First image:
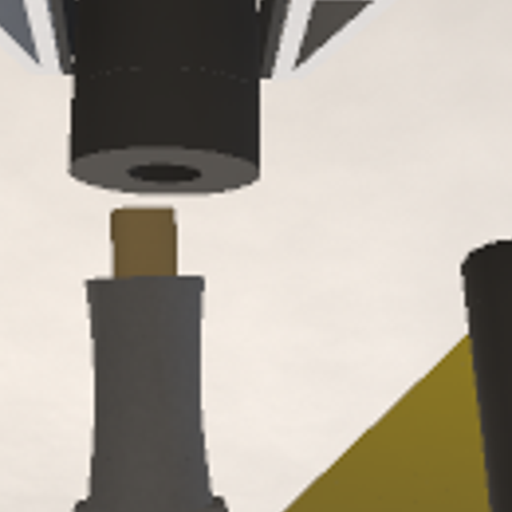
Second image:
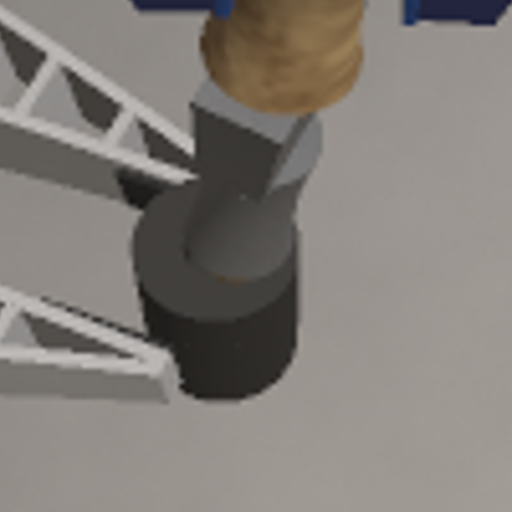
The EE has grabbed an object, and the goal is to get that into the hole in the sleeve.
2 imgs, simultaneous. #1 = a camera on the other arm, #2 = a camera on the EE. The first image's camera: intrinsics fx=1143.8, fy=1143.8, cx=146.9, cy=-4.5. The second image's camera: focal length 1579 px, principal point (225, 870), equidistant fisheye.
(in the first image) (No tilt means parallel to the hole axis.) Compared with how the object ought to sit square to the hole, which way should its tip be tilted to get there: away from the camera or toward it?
Away from the camera

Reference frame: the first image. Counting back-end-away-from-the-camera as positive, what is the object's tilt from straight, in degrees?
7 degrees
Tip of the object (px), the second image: (231, 258)
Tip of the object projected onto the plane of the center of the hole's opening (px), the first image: (144, 180)
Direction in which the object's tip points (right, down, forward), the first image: [-0.02, -0.96, 0.28]
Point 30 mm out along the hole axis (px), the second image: (203, 100)

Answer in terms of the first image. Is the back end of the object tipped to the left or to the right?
right

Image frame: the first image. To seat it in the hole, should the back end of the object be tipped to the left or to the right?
left
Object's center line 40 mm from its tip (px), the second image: (280, 54)
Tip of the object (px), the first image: (143, 209)
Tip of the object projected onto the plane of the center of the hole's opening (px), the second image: (232, 270)
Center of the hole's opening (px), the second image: (215, 245)
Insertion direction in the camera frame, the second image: [0.03, 0.09, 1.00]
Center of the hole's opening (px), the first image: (164, 173)

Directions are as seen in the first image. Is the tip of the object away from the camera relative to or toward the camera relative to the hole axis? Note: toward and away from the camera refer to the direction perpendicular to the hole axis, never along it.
Away

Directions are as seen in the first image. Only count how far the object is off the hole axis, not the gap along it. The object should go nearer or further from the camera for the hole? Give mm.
Nearer, 3 mm.

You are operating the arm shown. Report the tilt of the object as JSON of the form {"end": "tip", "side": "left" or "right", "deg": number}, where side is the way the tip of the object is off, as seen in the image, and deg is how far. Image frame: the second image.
{"end": "tip", "side": "left", "deg": 7}
